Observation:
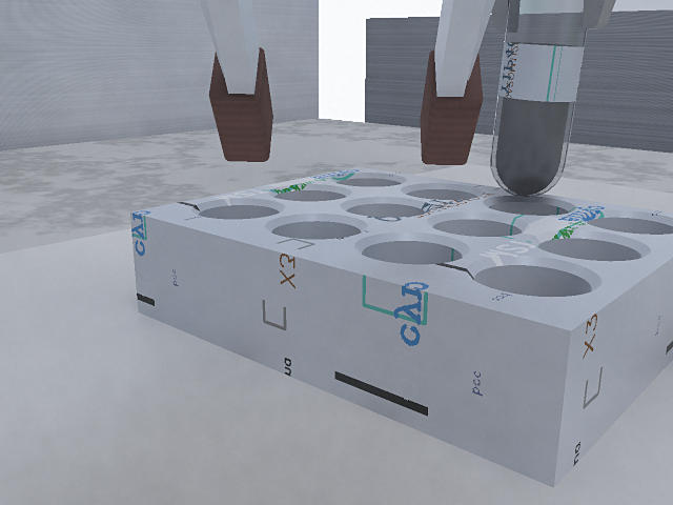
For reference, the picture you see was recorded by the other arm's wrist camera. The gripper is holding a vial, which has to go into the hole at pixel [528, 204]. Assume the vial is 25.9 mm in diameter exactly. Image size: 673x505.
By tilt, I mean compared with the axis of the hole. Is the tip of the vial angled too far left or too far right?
Too far left
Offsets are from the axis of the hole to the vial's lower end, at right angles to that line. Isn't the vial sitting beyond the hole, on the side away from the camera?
Yes
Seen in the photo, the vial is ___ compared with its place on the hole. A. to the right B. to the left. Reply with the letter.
B
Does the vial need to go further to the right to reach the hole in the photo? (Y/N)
Y
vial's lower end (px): [522, 195]
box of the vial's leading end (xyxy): [515, 194, 529, 197]
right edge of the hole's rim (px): [570, 207]
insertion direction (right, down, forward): [-0.01, 0.96, 0.29]
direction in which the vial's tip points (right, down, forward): [-0.05, 0.95, 0.32]
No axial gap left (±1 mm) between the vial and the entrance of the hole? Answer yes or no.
yes
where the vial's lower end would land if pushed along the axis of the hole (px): [522, 196]
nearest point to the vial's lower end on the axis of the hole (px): [528, 203]
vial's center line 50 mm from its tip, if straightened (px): [534, 50]
